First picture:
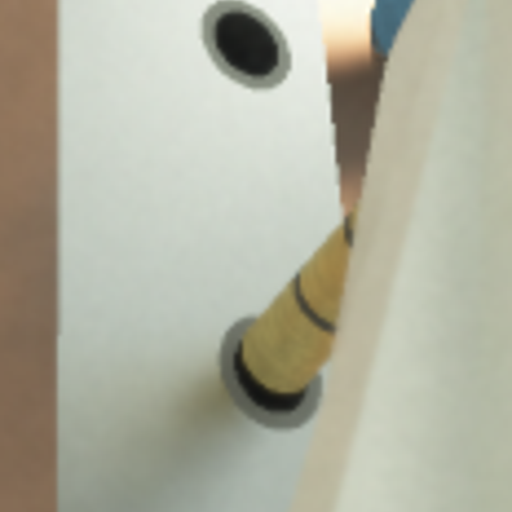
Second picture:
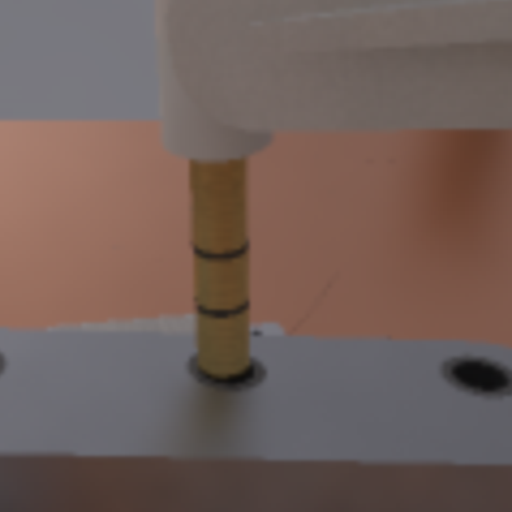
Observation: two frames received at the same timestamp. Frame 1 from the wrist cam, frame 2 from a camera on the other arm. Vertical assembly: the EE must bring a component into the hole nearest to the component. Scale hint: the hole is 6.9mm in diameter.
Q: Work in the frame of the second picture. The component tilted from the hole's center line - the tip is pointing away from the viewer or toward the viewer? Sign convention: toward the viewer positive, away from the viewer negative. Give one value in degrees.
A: -3
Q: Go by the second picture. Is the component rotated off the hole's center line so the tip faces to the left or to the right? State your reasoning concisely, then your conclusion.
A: Tip at [223, 367]
30 mm back along its center line: [217, 137]
If it were straight, that would be at [256, 133]
The difference has a component of 37.6 px to the left
At about 9.22 px/mm, that's 37.6 / 9.22 = 4.1 mm
Its back end leans asin(4.1 / 30) = 8° that way, so its tip points to the right
=> right
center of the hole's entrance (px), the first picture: [271, 371]
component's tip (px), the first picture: [270, 364]
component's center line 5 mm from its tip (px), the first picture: [302, 328]
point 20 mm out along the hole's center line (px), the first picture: [416, 257]
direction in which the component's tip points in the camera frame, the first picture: [-0.53, 0.70, 0.48]
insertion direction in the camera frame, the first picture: [-0.57, 0.59, 0.57]
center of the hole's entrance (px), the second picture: [226, 369]
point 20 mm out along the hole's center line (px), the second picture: [247, 219]
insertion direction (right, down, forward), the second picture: [-0.05, 0.85, 0.52]
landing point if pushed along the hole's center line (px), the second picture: [223, 370]
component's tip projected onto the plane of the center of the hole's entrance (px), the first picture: [267, 366]
